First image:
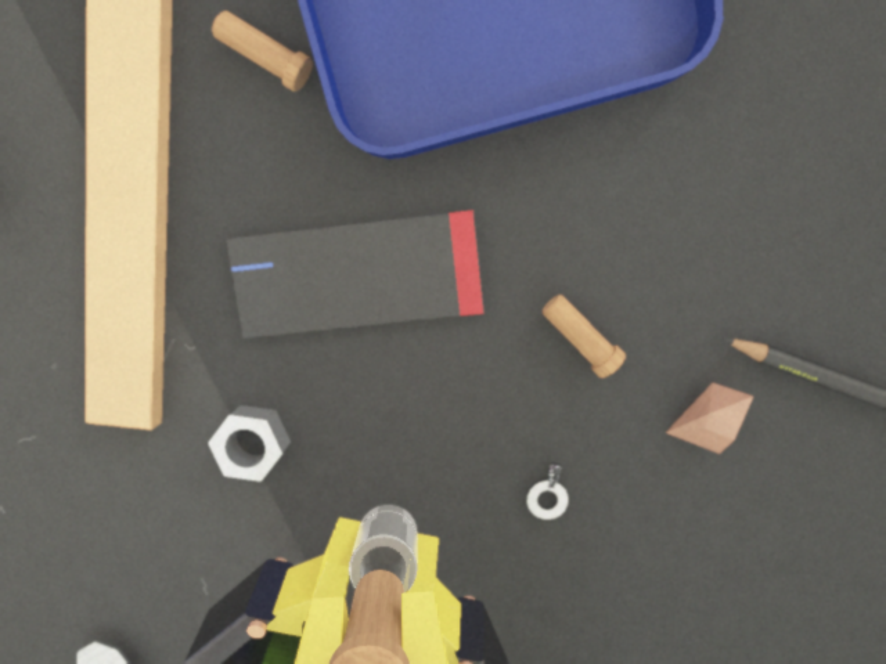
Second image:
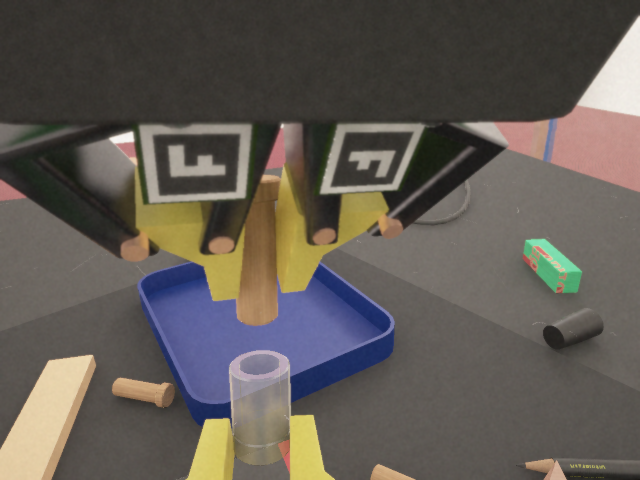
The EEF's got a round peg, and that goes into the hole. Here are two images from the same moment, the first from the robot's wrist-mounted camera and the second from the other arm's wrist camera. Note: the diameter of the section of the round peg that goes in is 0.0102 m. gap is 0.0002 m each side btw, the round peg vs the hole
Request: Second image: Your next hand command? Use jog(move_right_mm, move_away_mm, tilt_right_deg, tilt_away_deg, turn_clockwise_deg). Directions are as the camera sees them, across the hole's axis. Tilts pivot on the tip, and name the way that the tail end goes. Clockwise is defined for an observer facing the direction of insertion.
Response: jog(0.0, 0.0, 0, 0, 0)
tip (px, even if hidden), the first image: (380, 592)
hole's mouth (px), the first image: (383, 569)
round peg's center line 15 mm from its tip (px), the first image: (375, 627)
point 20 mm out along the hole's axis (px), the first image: (377, 608)
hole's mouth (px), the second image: (259, 364)
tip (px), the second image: (257, 318)
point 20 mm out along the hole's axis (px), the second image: (256, 290)
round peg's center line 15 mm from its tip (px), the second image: (255, 261)
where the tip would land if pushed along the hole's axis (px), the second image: (259, 364)
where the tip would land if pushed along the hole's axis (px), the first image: (383, 569)
